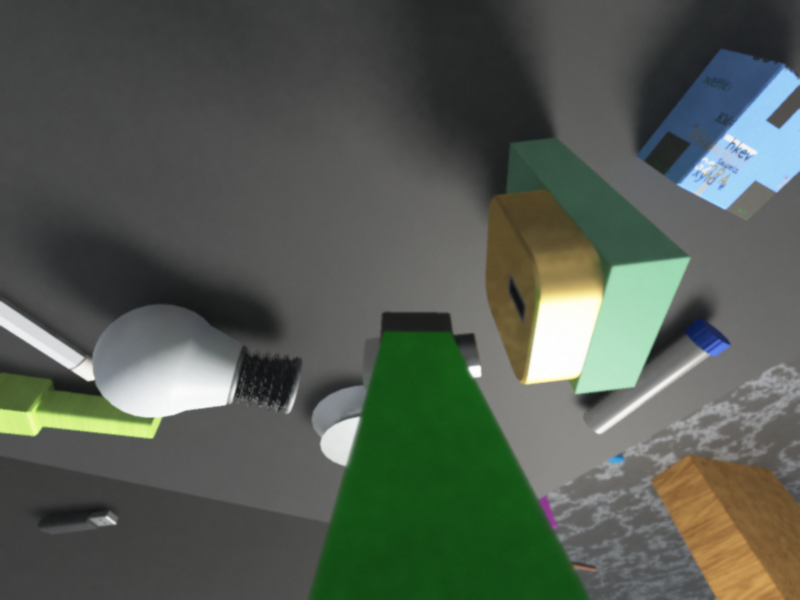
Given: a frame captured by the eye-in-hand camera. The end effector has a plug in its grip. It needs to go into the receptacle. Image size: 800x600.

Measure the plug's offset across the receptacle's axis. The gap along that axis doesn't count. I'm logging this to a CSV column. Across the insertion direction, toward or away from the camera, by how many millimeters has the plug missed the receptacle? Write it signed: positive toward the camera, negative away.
-4
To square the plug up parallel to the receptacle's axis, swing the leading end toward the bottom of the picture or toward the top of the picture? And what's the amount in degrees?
Up, 2°
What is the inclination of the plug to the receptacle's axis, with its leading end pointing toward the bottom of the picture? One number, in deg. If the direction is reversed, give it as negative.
2
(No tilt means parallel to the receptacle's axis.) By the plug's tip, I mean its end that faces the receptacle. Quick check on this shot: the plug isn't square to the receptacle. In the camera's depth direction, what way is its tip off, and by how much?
Toward the camera, 5°
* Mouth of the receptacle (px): (516, 297)
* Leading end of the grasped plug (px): (477, 353)
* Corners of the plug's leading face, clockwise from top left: (474, 332), (481, 365), (481, 376), (475, 343)
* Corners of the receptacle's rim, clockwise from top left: (510, 276), (524, 306), (522, 320), (509, 290)
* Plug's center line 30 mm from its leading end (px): (368, 363)
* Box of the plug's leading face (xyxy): [474, 332, 481, 376]
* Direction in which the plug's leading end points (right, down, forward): [0.99, -0.10, -0.09]
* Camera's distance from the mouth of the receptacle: 11.0 cm
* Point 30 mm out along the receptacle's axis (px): (402, 311)
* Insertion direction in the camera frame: [0.99, -0.12, 0.00]
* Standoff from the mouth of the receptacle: 11 mm
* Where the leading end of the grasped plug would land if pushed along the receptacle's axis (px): (519, 348)
